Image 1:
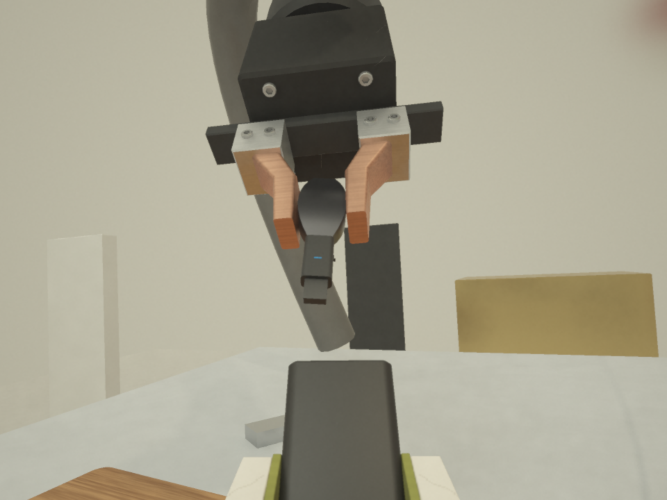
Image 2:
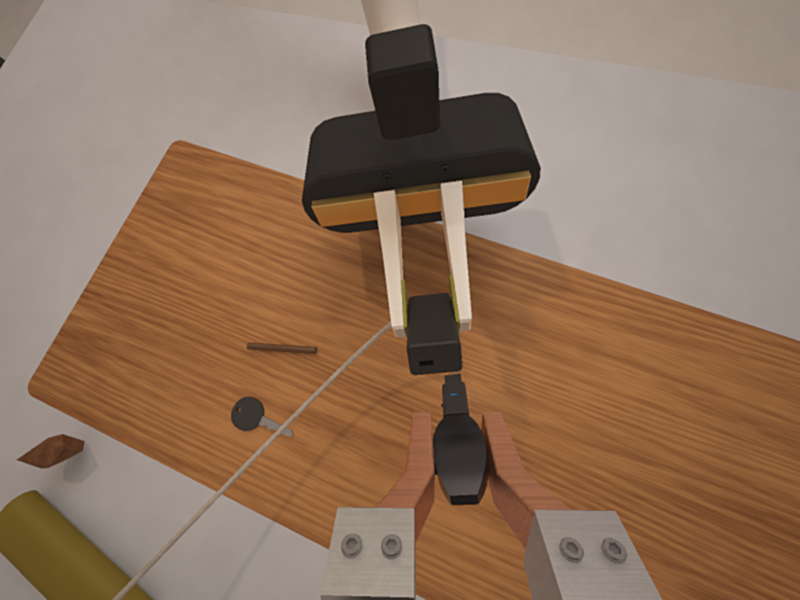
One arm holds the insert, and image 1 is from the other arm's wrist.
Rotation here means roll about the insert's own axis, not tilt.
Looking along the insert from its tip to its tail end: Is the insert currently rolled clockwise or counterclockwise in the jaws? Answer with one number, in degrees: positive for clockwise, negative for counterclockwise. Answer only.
9
